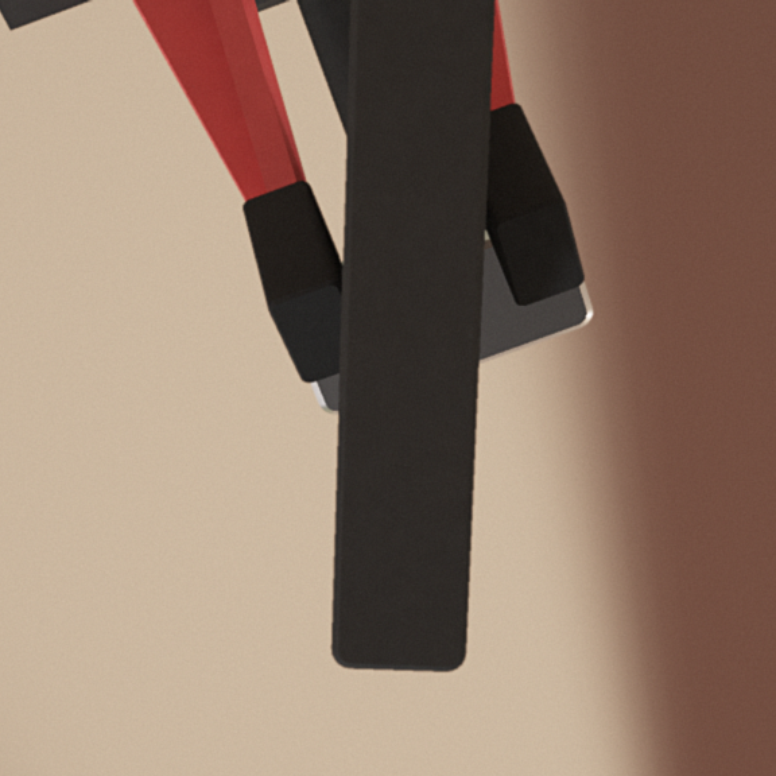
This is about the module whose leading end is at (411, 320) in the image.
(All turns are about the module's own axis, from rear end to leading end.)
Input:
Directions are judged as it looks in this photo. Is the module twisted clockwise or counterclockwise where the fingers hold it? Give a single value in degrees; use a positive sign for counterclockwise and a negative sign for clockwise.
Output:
-22
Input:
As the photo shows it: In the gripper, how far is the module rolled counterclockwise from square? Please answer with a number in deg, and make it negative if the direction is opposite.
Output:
-22
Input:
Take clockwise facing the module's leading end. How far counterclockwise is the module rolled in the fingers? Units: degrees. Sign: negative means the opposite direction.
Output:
-22
